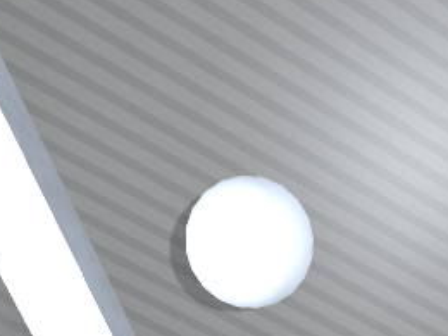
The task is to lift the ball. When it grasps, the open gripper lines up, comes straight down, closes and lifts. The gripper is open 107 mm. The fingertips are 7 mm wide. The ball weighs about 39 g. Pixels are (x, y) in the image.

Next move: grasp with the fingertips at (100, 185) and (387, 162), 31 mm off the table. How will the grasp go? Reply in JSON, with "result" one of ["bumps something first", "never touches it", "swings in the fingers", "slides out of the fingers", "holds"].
{"result": "slides out of the fingers"}
